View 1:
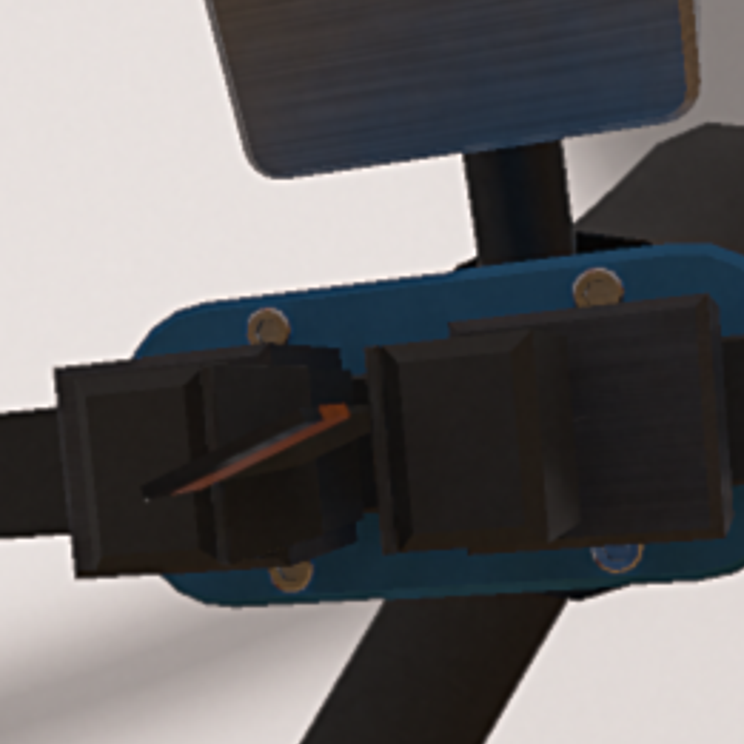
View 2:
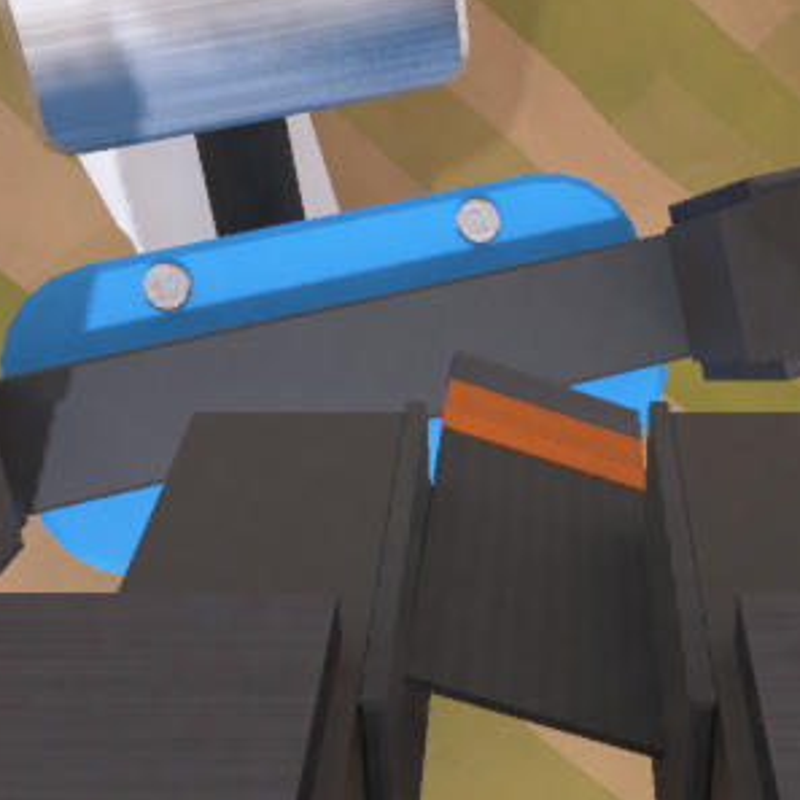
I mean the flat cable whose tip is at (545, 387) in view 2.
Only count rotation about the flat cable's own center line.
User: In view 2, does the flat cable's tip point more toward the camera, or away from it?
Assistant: Away

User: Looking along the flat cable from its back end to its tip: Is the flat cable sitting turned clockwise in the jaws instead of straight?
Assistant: Yes

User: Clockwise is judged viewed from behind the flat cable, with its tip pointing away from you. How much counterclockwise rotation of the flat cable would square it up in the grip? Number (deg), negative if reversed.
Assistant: 20

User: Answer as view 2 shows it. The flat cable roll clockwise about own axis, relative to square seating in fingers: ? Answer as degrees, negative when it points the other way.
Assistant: 20
